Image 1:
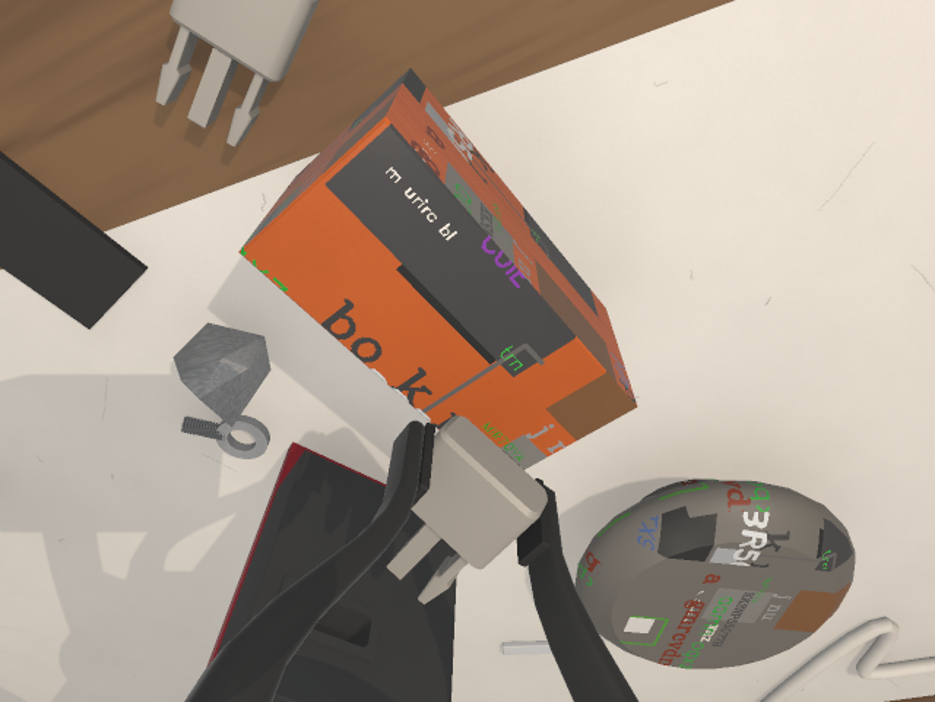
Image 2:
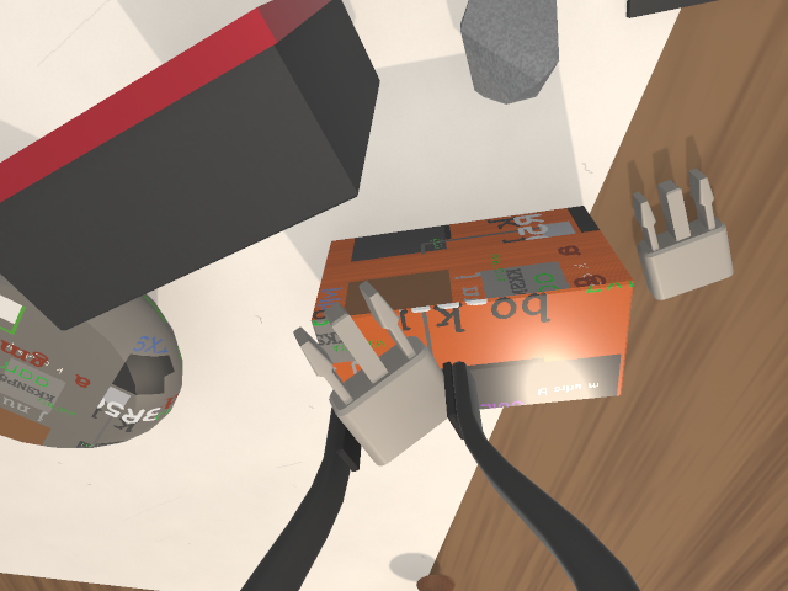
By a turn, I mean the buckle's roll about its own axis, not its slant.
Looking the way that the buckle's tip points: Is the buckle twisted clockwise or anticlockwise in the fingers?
clockwise
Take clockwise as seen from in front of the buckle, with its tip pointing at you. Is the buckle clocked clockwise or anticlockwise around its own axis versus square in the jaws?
anticlockwise
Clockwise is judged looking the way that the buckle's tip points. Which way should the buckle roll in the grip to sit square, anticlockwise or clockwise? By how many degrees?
26.1° anticlockwise
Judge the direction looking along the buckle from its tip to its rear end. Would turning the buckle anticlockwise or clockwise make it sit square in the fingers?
clockwise
